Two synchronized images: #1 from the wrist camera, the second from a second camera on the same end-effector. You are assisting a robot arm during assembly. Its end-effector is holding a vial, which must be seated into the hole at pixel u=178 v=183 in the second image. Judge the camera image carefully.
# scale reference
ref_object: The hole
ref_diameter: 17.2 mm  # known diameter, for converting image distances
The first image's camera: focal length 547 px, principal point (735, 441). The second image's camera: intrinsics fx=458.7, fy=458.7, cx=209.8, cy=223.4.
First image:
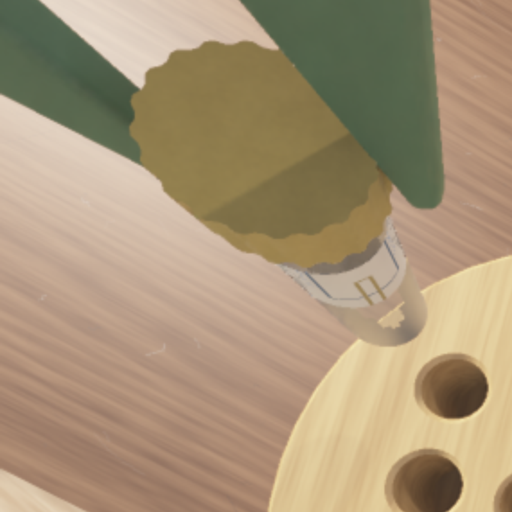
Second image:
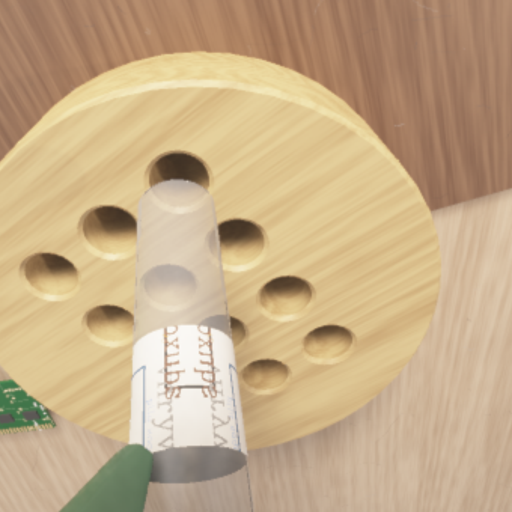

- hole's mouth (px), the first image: (453, 387)
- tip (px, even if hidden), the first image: (385, 310)
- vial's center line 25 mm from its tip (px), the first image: (360, 275)
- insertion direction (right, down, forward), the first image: [-0.17, 0.18, 0.97]
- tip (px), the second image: (176, 205)
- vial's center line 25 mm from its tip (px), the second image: (181, 304)
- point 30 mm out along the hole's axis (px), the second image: (170, 242)
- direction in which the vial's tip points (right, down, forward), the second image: [-0.08, -0.72, 0.69]
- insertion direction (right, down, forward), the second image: [0.01, -0.52, 0.85]
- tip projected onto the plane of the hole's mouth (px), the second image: (184, 150)
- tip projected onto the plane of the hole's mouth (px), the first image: (435, 356)
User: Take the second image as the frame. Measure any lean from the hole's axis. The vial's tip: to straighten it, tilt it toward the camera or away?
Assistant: Away, by 14°.
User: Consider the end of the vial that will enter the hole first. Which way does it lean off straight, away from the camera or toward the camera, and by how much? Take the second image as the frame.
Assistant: Toward the camera, 14°
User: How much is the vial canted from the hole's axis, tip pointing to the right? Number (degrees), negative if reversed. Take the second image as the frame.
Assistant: -7
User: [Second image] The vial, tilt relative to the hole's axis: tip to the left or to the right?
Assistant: left
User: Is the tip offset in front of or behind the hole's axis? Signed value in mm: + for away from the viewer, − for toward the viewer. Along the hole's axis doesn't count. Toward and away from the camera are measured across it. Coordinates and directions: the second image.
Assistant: -10.0
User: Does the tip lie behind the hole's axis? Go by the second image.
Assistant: no
